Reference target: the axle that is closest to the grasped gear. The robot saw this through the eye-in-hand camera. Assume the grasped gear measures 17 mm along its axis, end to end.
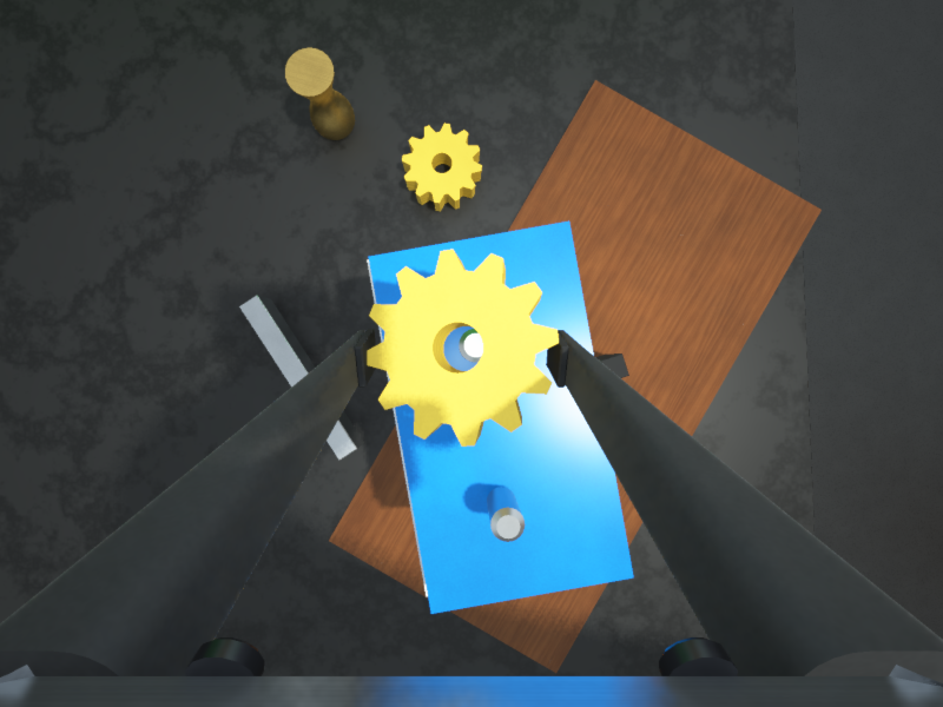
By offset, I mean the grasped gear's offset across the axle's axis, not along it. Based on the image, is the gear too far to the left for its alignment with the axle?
Yes

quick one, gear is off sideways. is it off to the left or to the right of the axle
to the left

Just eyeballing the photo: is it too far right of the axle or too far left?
It's too far left.

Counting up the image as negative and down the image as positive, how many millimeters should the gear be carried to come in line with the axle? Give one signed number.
-1 mm

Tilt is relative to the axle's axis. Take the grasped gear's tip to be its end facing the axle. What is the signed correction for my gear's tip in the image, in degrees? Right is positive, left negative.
-9.1°

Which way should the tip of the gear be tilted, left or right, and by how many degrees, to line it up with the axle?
Left, 9.1 degrees

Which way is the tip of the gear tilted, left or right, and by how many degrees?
Right, 9.1 degrees
